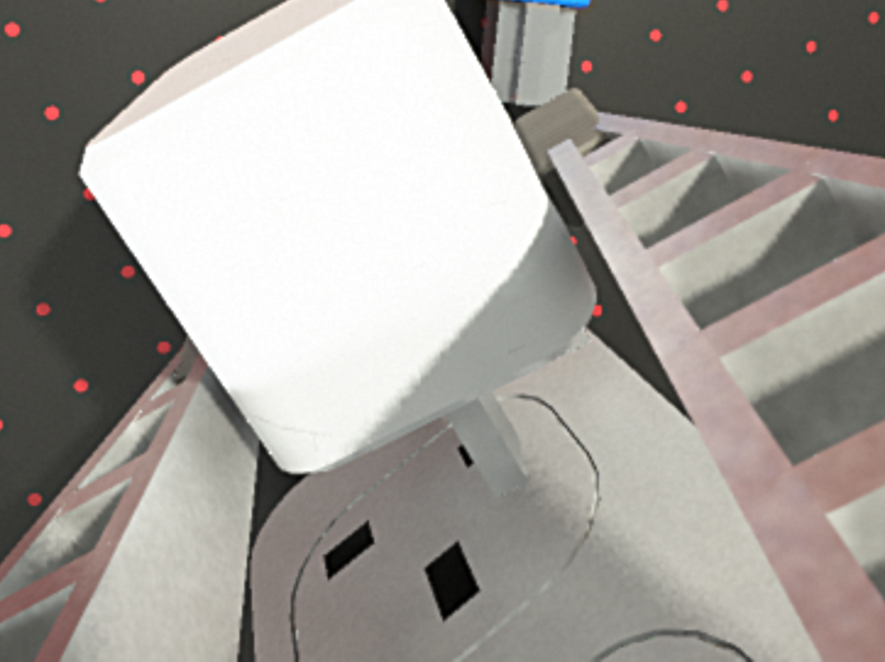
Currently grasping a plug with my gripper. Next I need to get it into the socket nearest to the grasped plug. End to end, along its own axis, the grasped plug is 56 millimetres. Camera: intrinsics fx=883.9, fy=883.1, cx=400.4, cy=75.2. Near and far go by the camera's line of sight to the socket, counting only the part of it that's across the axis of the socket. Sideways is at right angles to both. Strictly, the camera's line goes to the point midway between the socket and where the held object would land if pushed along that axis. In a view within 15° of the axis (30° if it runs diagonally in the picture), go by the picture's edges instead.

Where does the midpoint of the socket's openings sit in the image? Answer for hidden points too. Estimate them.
(434, 538)
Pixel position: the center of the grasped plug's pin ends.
(501, 427)
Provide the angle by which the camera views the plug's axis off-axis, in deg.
56.2
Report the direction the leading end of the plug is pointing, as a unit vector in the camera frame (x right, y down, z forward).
[0.49, 0.85, 0.21]
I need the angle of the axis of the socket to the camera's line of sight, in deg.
55.9
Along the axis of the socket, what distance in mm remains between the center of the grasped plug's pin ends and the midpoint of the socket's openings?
4.8 mm
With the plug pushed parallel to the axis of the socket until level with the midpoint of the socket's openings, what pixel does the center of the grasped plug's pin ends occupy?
(522, 456)
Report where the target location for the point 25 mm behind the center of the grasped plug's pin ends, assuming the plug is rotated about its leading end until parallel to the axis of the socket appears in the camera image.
(384, 271)
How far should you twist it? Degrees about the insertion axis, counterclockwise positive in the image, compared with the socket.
+13.7
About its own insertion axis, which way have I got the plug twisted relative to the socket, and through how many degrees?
Clockwise, through 13.7 degrees.
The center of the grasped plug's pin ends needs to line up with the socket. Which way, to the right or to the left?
Left
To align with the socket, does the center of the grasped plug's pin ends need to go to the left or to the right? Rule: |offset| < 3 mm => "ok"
Left
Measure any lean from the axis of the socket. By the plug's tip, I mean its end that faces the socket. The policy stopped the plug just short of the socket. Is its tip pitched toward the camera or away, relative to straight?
Its tip is pitched away from the camera.
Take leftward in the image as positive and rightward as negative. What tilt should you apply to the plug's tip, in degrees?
-4.9°
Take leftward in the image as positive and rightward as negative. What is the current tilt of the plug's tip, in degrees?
4.9°
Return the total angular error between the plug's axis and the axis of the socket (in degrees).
5.3
